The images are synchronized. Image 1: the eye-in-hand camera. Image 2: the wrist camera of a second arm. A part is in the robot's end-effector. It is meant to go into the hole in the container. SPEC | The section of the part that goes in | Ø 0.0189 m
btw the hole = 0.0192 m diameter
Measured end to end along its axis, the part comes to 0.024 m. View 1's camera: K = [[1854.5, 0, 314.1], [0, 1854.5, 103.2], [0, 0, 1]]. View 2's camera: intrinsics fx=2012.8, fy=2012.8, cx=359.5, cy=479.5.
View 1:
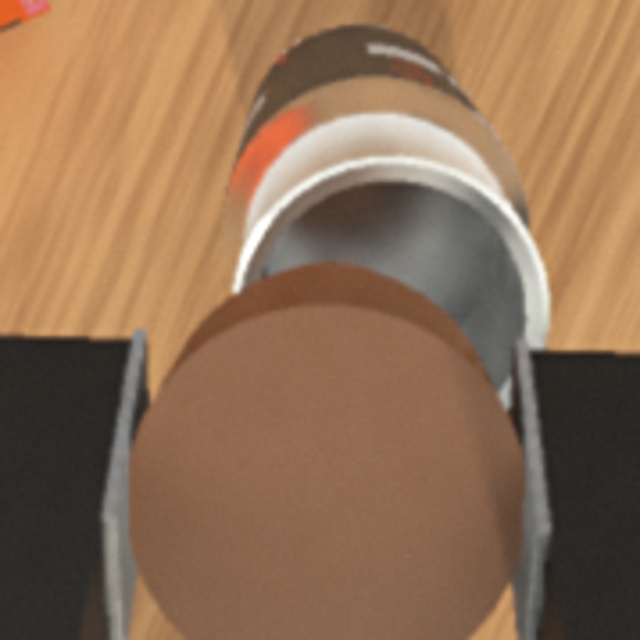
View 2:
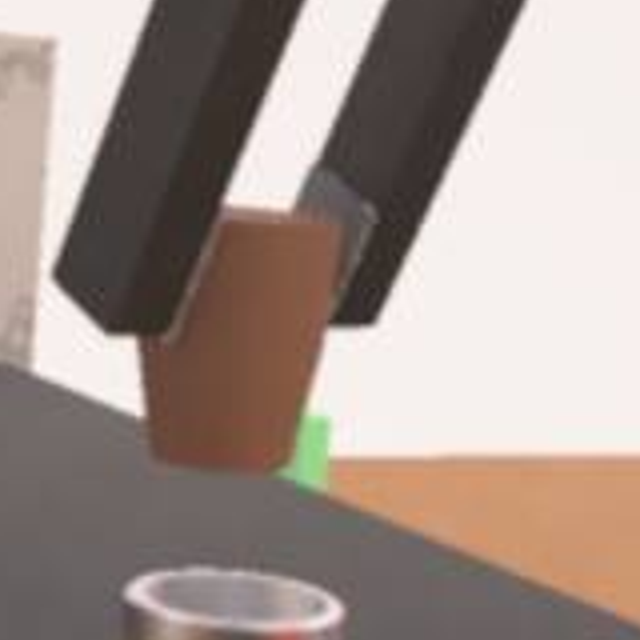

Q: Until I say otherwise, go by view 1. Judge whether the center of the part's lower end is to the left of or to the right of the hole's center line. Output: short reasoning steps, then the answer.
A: Leading end at [329, 374], hole at [390, 314]
Gap along the axis ≈ 15.0 mm
Pushed straight in, it lands at [327, 319]
Its miss has a component of 63.1 px to the left
Scale that way ≈ 14.18 px/mm
Offset = 63.1 / 14.18 = 4.4 mm
So: Left
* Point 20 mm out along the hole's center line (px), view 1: [404, 390]
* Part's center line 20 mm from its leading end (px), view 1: [327, 474]
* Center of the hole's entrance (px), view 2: [235, 597]
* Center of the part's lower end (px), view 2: [219, 457]
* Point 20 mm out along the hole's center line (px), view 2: [253, 406]
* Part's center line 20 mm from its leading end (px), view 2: [236, 258]
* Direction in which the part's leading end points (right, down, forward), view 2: [-0.10, 0.98, 0.20]
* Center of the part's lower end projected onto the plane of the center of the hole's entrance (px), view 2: [206, 602]
